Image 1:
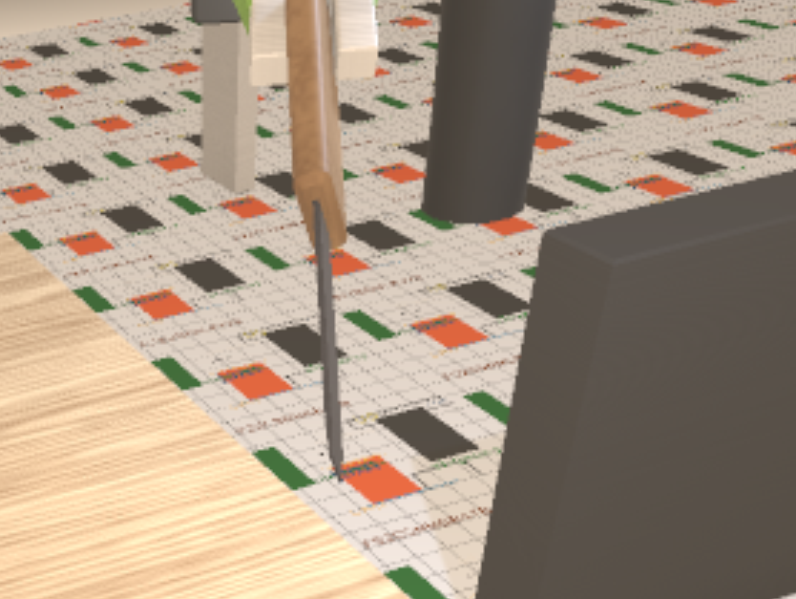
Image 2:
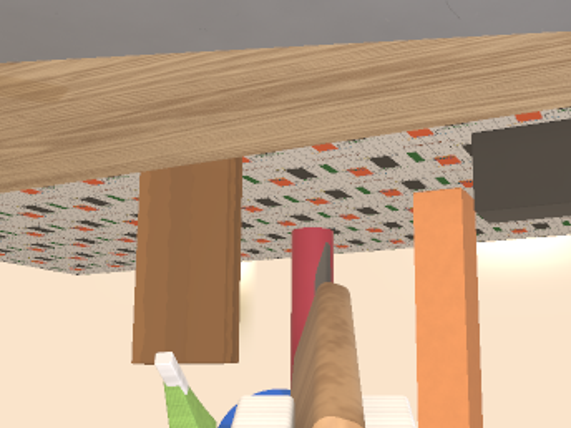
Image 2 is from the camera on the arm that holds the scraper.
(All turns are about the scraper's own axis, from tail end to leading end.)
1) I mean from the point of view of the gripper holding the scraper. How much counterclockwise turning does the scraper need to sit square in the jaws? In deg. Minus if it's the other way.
+18
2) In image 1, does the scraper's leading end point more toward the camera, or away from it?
Toward
